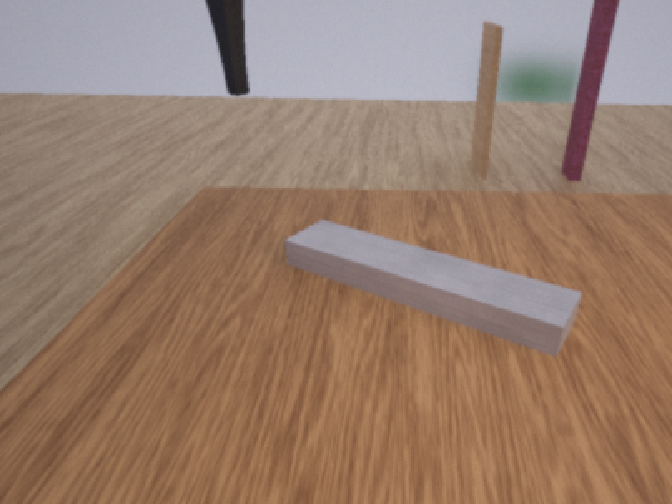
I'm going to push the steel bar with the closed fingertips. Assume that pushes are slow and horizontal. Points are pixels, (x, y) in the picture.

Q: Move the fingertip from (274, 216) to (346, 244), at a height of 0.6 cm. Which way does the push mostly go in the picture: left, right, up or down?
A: right

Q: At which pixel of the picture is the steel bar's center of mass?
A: (420, 277)

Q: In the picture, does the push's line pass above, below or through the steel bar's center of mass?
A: Through it

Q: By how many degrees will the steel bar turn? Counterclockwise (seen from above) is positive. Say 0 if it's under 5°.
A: 0
